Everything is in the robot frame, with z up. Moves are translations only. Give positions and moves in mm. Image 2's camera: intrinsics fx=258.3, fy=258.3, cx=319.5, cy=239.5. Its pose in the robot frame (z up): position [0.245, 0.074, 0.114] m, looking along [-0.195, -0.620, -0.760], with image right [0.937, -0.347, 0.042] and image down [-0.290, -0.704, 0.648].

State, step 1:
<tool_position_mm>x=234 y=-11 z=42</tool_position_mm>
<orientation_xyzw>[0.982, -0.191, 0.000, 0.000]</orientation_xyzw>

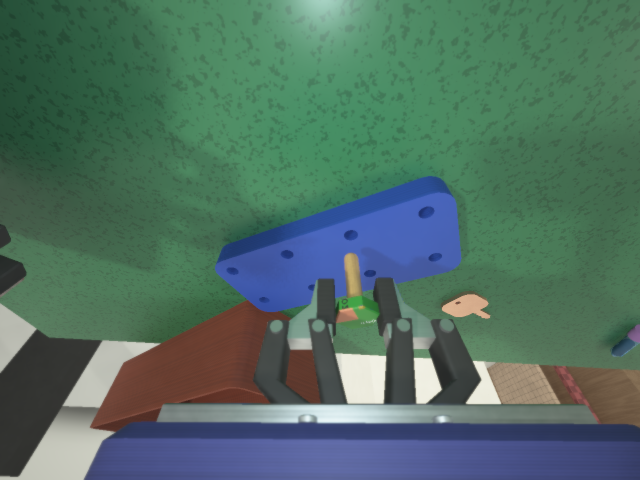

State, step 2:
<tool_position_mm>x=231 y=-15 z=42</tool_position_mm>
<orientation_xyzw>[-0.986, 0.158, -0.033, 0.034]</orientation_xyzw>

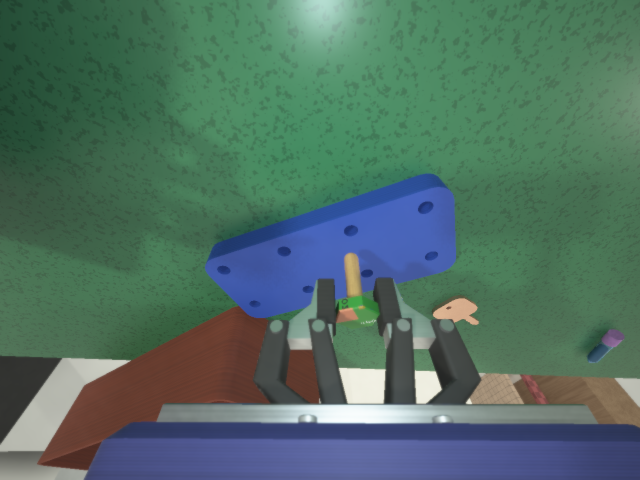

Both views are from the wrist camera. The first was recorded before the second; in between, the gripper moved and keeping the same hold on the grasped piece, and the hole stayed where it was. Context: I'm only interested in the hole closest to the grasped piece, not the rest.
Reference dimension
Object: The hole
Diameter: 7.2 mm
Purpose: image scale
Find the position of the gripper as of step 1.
x=234 y=-11 z=42
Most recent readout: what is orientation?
[-0.986, 0.158, -0.033, 0.034]
